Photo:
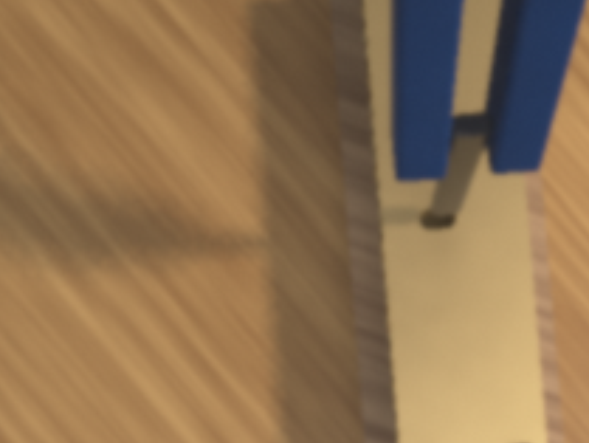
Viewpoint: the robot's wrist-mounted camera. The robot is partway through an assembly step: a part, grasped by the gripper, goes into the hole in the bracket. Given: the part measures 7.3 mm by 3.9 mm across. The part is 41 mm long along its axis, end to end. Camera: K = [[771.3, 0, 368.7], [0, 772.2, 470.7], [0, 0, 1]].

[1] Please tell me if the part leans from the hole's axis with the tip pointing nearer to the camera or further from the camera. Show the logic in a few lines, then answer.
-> Tip at [446, 206]
30 mm back along its center line: [463, 151]
If it were straight, that would be at [462, 144]
The difference has a component of 6.2 px nearer to the camera
At about 5.64 px/mm, that's 6.2 / 5.64 = 1.1 mm
Its top leans asin(1.1 / 30) = 2° that way, so its tip points further from the camera
Final answer: Further
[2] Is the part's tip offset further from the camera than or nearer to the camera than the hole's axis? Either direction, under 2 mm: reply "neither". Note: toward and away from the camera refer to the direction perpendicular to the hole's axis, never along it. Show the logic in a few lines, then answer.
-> Tip at [446, 206], hole at [437, 218]
Gap along the axis ≈ 7.0 mm
Pushed straight in, it lands at [443, 218]
Its miss has a component of 1.9 px further from the camera
Scale that way ≈ 4.44 px/mm
Offset = 1.9 / 4.44 = 0.4 mm
Final answer: neither
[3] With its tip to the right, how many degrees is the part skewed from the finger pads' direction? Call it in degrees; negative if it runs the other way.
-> 0
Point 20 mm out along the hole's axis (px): [445, 183]
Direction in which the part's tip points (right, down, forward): [0.00, -0.02, 1.00]
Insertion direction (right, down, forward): [0.01, 0.02, 1.00]
